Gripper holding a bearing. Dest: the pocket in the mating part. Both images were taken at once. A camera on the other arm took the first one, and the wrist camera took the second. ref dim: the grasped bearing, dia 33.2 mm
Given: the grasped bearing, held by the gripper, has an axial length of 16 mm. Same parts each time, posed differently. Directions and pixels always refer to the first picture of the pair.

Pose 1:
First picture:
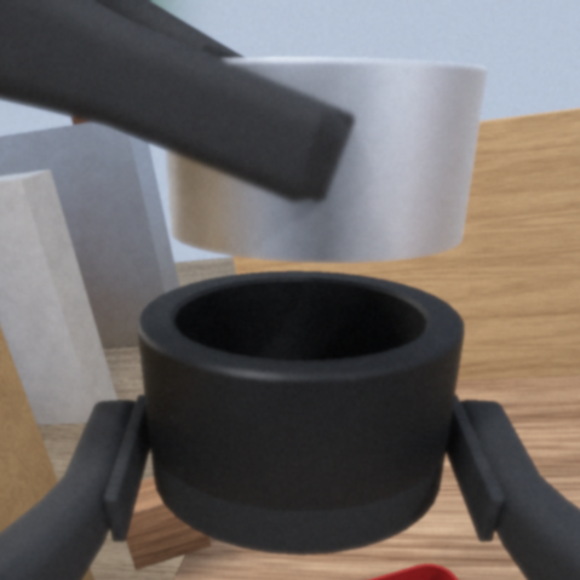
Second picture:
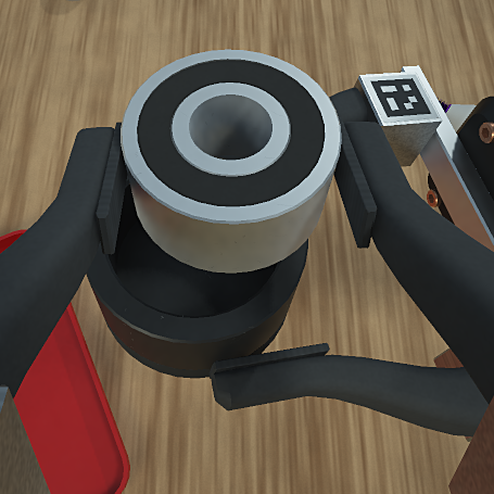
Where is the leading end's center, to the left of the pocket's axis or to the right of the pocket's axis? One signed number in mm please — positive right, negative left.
2
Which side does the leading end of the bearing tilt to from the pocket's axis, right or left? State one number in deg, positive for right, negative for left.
-1
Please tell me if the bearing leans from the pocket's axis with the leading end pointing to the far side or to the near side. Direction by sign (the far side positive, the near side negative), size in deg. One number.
-1
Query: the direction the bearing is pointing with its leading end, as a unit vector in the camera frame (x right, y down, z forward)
[-0.01, 0.88, 0.47]

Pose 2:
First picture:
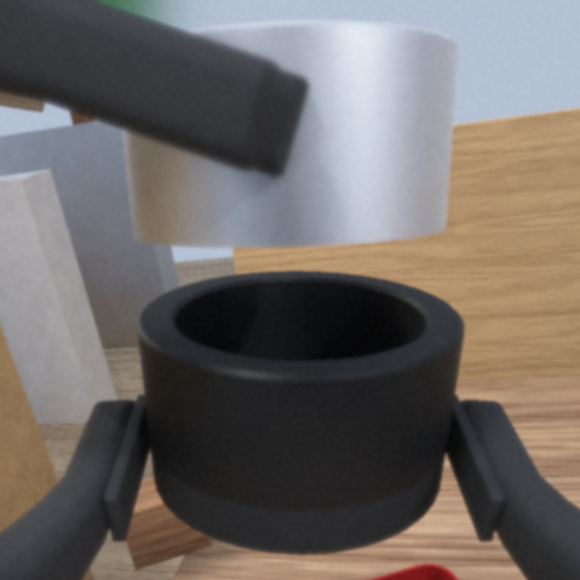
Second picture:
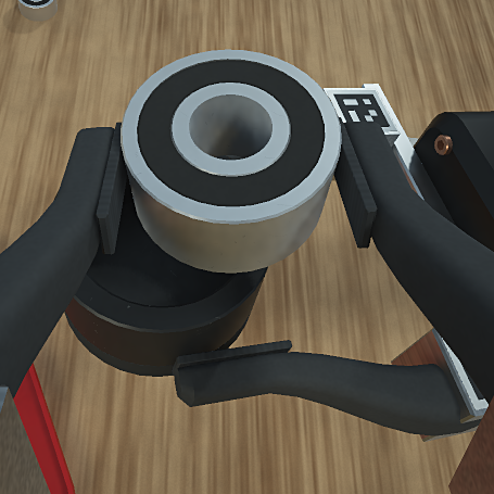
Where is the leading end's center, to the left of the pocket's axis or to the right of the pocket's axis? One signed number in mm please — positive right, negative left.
-1
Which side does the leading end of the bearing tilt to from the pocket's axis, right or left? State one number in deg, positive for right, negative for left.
2
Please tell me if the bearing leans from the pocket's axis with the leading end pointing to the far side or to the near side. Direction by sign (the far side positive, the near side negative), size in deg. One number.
-7
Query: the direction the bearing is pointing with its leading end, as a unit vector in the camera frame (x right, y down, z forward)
[0.03, 0.92, 0.39]
